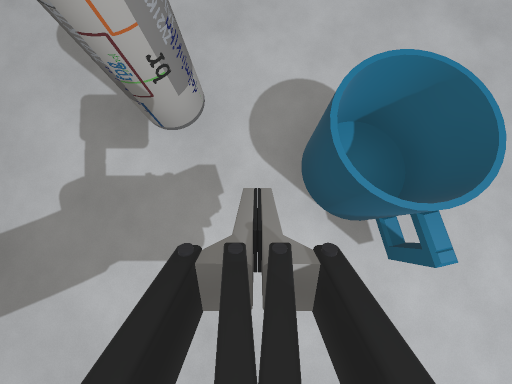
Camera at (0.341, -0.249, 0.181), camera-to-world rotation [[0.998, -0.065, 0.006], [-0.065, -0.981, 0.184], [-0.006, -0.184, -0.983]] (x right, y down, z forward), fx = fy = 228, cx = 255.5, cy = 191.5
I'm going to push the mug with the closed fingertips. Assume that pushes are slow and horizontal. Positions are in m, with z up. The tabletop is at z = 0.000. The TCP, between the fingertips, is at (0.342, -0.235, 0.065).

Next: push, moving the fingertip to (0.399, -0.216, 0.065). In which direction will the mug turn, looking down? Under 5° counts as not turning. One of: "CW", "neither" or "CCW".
neither

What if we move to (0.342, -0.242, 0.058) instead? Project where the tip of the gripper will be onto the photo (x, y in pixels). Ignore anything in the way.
(258, 221)

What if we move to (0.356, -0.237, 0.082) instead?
(289, 203)
